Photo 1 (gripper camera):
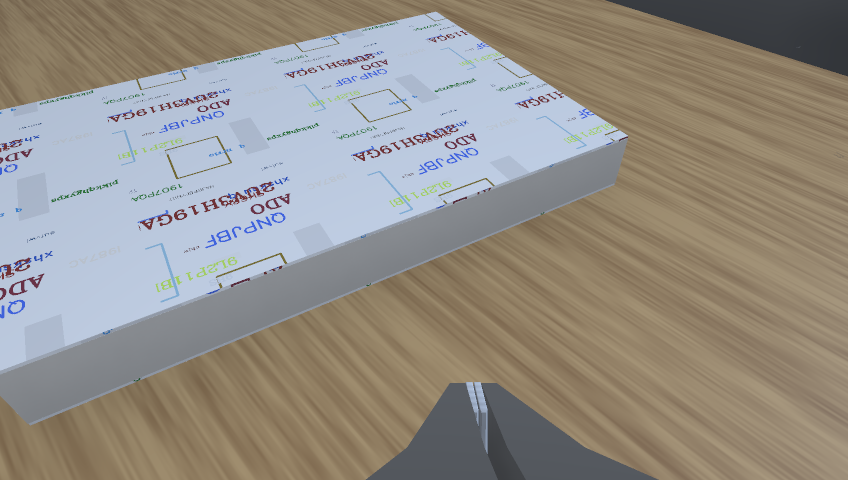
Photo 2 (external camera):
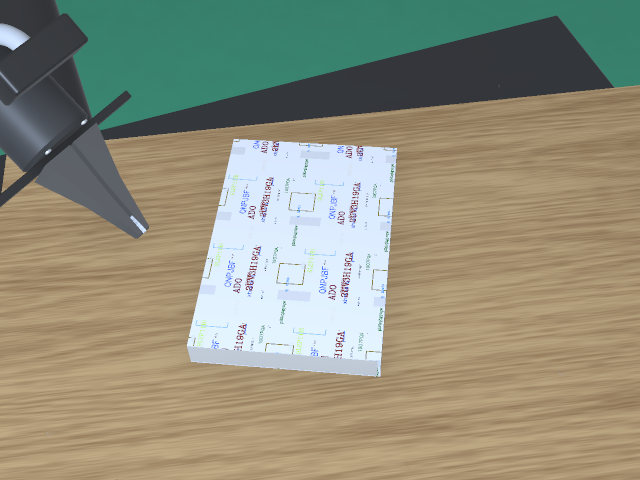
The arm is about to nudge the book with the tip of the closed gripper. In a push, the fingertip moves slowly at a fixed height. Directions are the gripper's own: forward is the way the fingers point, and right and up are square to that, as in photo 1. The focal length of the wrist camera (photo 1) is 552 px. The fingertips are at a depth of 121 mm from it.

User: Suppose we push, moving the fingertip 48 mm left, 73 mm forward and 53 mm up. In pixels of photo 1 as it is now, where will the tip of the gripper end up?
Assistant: [314, 164]

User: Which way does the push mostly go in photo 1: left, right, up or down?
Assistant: up

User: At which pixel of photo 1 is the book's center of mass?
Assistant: [301, 149]

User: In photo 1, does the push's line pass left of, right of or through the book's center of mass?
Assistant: Through it

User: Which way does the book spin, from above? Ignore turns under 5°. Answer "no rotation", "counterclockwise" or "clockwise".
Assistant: no rotation
